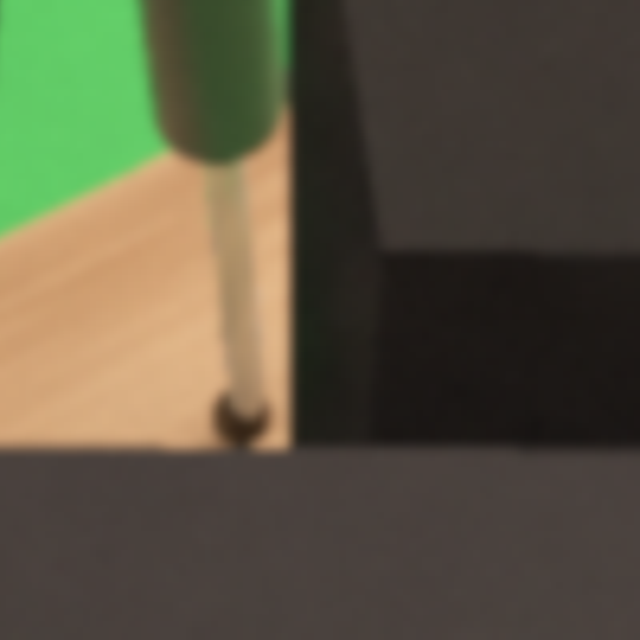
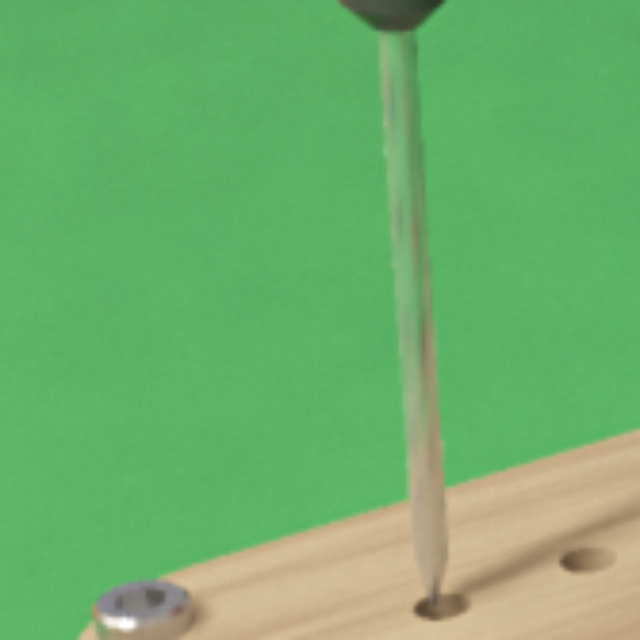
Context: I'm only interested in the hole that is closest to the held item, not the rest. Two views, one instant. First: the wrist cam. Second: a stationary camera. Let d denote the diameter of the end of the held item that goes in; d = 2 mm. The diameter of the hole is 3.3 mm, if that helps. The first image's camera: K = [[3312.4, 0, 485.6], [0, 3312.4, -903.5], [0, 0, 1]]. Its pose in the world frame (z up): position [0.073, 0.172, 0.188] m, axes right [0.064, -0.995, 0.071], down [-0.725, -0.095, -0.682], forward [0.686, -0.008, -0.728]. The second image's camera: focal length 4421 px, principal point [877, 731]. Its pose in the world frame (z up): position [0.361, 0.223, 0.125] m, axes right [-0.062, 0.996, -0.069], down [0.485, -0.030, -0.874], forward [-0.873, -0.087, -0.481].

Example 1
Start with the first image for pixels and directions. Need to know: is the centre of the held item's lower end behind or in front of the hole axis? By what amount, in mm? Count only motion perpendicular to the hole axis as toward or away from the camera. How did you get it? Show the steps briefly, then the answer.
The first image: tip at [250, 417], hole at [241, 415]
The second image: tip at [434, 603], hole at [442, 606]
Let g be the gap along the axis, d the offset away from the first image's camera, and s the offset to the right in the first image
s ≈ 0.4 mm
In the first image it looks -0.1 mm out along the axis: 0.36 g + 0.93 d = -0.1
In the second image it looks 0.2 mm out along the axis: 0.89 g - 0.44 d + 0.06 s = 0.2
Solving: g = 0.1 mm, d = -0.2 mm
Answer: in front, 0.2 mm

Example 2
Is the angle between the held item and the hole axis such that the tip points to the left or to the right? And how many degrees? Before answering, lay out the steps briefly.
Tip at [250, 417]
30 mm back along its center line: [224, 161]
If it were straight, that would be at [262, 162]
The difference has a component of 38.6 px to the left
At about 21.77 px/mm, that's 38.6 / 21.77 = 1.8 mm
Its top leans asin(1.8 / 30) = 3° that way, so its tip points to the right
Answer: right, 3°

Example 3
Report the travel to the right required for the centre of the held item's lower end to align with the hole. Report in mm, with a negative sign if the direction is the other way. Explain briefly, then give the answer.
Tip at [250, 417], hole at [241, 415]
Gap along the axis ≈ 0.2 mm
Pushed straight in, it lands at [250, 418]
Its miss has a component of 8.5 px to the right
Scale that way ≈ 19.02 px/mm
Offset = 8.5 / 19.02 = 0.4 mm
Answer: -0.4

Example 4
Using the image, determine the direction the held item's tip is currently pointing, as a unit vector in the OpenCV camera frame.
[-0.01, 0.68, 0.73]

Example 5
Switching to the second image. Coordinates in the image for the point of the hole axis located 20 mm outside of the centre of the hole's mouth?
[399, 279]

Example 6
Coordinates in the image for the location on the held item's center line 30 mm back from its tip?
[401, 100]

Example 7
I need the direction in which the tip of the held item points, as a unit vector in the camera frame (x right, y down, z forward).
[0.01, 0.88, 0.48]

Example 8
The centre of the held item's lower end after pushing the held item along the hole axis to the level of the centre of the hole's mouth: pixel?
[434, 605]
